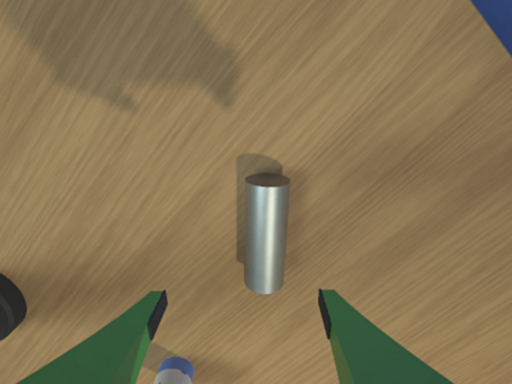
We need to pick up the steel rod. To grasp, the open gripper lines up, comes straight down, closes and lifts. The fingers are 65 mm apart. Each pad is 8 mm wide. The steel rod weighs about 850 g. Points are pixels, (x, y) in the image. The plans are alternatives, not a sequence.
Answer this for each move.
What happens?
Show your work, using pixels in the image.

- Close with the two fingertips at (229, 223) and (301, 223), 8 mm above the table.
Way in: clear.
The fingers overlap it by 29 mm from their tips.
Width at the pads: 37 mm
Once gripped, the pads press on it head-on.
Weight: about 850 g
Center of mass: (265, 233), 4 mm horizontally from the middle of where it's gripped
The pads can hold that.
Answer: It's held firmly, and lifts cleanly.

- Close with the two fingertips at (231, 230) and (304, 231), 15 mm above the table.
Way in: clear.
The fingers overlap it by 22 mm from their tips.
Width at the pads: 37 mm
Once gripped, the pads press on it head-on.
Weight: about 850 g
Center of mass: (265, 233), 0 mm horizontally from the middle of where it's gripped
The pads can hold that.
Answer: It's held firmly, and lifts cleanly.
